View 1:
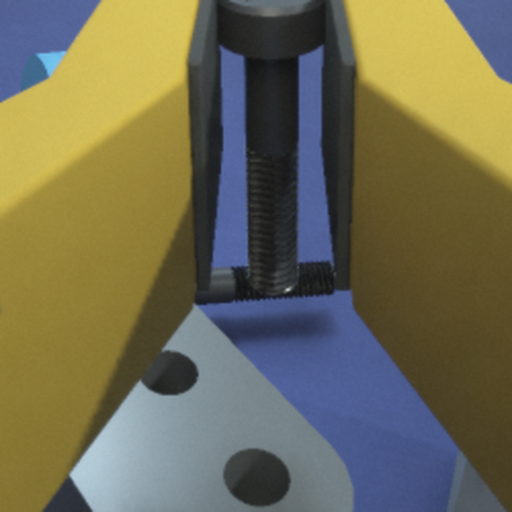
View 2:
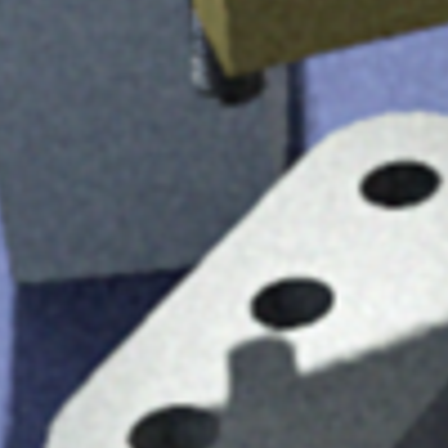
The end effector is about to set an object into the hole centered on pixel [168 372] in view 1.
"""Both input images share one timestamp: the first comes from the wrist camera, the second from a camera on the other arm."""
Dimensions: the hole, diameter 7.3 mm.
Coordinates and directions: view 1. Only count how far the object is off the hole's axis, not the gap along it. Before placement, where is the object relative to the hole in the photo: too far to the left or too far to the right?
It's too far to the right.
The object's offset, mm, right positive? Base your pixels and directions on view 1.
11 mm
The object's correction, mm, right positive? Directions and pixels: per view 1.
-11 mm
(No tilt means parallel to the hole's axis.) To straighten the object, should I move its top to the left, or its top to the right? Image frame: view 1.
Top to the right
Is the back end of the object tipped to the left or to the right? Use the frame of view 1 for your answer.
left
